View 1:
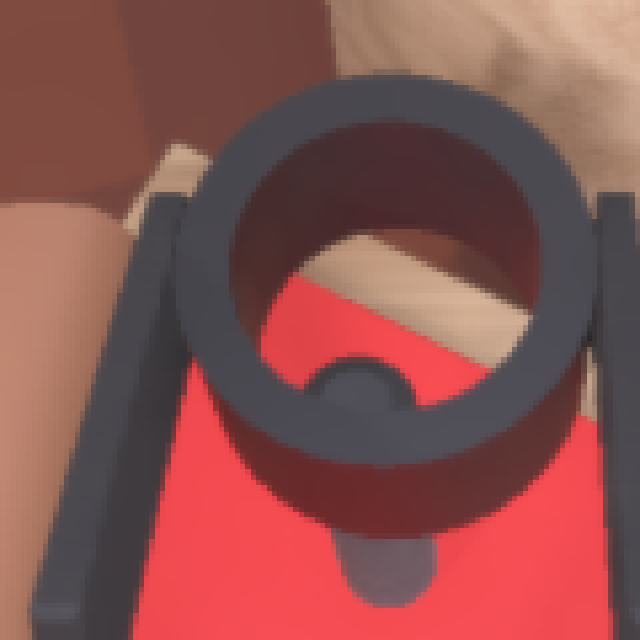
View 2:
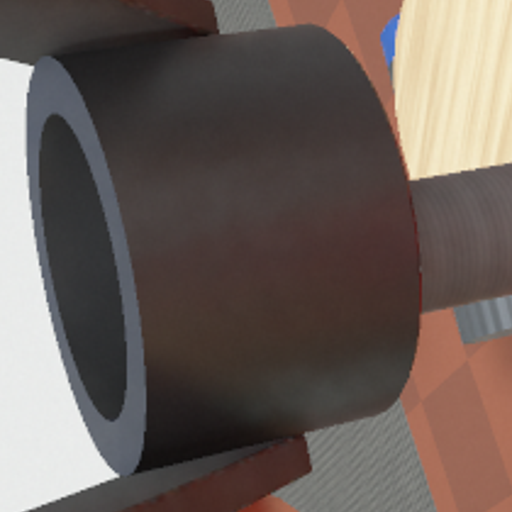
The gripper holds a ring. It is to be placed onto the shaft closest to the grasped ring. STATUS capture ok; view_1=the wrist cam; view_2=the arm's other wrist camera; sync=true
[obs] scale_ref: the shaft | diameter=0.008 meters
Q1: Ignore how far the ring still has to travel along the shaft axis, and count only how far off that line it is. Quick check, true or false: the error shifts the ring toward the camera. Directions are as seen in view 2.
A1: False

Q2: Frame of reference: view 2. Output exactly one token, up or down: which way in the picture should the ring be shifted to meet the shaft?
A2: down
